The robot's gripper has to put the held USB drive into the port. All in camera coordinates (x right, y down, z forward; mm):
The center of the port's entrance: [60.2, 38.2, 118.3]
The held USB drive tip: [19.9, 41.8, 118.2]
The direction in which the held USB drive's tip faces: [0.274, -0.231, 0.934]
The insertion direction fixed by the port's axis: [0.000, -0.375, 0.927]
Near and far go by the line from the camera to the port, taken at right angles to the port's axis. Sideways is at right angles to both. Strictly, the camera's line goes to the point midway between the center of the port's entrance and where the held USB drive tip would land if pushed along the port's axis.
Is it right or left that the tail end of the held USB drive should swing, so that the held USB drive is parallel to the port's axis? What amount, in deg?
11° right
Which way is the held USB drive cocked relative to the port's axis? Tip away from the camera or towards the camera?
away
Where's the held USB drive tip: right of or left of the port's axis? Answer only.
left
